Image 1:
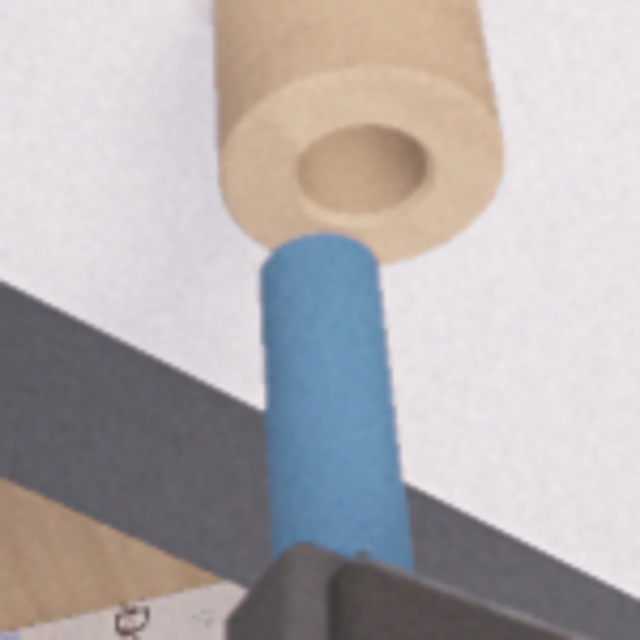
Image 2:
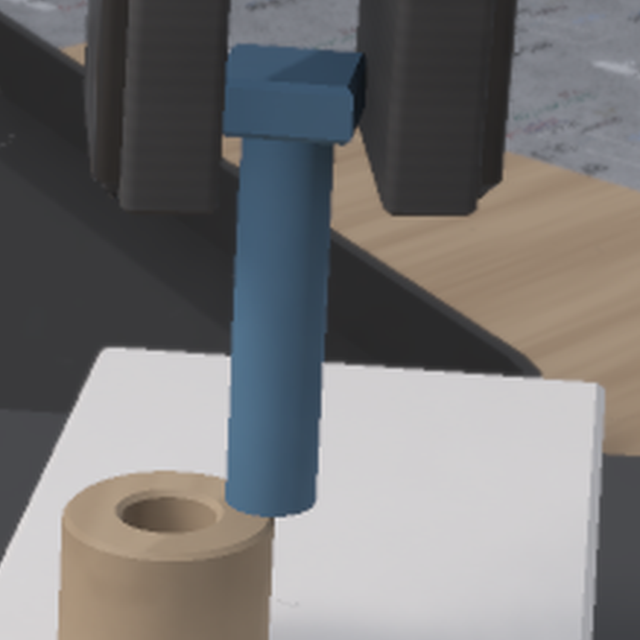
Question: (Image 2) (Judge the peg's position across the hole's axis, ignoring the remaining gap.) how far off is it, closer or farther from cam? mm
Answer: farther, 2.2 mm

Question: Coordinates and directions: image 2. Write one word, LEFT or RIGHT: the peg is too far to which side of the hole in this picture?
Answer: RIGHT

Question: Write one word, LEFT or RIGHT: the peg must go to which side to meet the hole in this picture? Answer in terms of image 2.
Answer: LEFT

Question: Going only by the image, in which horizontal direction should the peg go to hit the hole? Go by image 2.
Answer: Leftward
